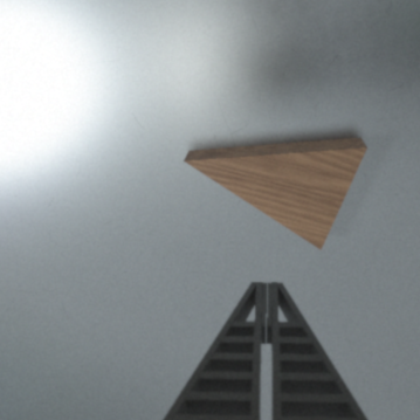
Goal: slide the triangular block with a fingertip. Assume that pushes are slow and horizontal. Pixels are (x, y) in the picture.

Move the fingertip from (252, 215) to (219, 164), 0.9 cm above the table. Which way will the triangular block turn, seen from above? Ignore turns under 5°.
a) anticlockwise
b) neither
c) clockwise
c
